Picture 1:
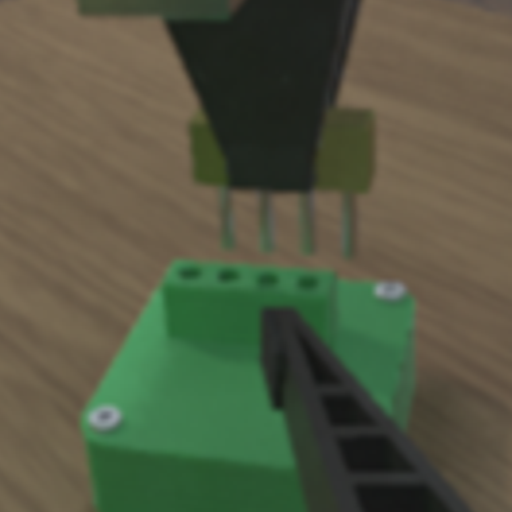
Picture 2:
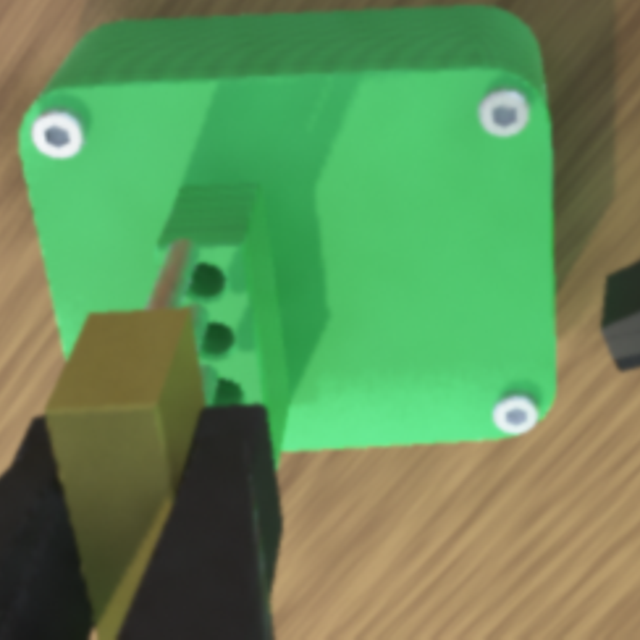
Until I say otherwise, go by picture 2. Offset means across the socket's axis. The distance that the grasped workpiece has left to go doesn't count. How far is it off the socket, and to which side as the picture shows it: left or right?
2.7 mm to the left
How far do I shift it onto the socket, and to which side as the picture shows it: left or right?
2.7 mm to the right
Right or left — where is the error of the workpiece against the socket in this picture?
Left
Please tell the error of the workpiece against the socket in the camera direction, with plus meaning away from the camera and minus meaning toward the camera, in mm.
-8.2 mm
